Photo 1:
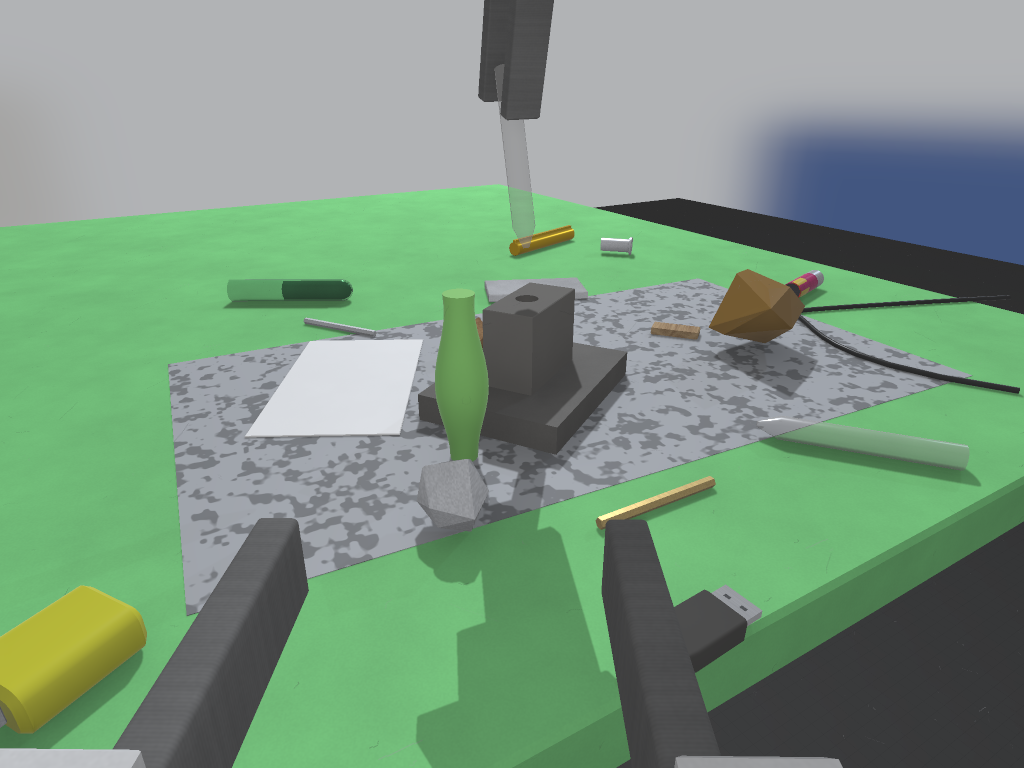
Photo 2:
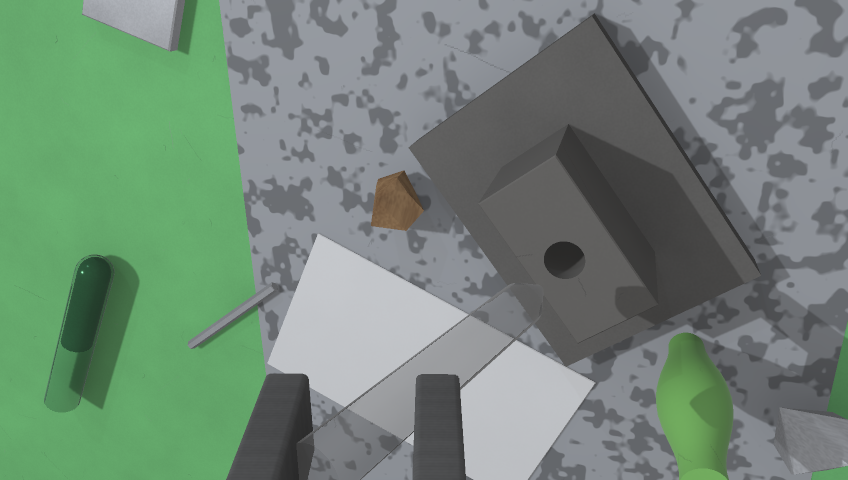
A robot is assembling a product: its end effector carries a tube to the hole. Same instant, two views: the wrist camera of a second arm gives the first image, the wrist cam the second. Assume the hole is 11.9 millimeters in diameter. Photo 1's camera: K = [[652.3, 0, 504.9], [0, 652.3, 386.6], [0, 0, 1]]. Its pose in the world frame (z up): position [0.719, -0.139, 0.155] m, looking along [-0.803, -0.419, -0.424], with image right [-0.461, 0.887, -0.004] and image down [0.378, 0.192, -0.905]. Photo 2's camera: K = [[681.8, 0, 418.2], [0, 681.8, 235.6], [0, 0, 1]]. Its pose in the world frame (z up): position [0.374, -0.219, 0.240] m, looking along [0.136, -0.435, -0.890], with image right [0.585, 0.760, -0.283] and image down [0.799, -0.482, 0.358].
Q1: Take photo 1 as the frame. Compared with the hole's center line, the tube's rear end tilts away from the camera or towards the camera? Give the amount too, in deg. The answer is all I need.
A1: 17° away
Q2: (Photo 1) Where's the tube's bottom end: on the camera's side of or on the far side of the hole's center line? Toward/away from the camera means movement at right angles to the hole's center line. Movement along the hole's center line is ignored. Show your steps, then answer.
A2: Photo 1: leading end at (526, 247), hole at (526, 298)
Photo 2: leading end at (538, 289), hole at (564, 260)
Let g be the gap along the axis, d the offset away from photo 1's camera, and s the offset to the right in photo 1
s ≈ -0.5 mm
In photo 1 it looks 25.0 mm out along the axis: 0.95 g + 0.3 d = 25.0
In photo 2 it looks -4.6 mm across the axis (right is positive): -0.94 d + 0.33 s = -4.6
Solving: g = 24.8 mm, d = 4.7 mm
So: Far side
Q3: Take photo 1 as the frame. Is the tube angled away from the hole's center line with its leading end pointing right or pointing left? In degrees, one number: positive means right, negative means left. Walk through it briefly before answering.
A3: Leading end at (526, 247)
50 mm back along its center line: (514, 143)
If it were straight, that would be at (527, 140)
The difference has a component of 12.9 px left
At about 2.1 px/mm, that's 12.9 / 2.1 = 6.1 mm
Its rear end leans asin(6.1 / 50) = 7° that way, so its leading end points right
So: +7
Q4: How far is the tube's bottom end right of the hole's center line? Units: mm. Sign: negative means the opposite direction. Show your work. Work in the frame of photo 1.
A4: Leading end at (526, 247), hole at (526, 298)
Gap along the axis ≈ 24.7 mm
Pushed straight in, it lands at (525, 295)
Its miss has a component of 1.1 px left
Scale that way ≈ 1.96 px/mm
Offset = 1.1 / 1.96 = 0.6 mm
So: -0.6
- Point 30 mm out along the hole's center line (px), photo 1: (527, 239)
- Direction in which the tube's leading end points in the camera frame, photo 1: [0.12, 0.98, 0.14]
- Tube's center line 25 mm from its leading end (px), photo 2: (492, 327)
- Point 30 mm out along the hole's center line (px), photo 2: (553, 306)
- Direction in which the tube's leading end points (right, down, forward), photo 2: [0.56, -0.29, 0.77]
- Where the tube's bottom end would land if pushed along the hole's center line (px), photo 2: (549, 253)
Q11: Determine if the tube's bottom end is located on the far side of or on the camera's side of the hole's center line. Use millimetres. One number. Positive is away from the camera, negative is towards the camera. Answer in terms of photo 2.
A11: -0.9
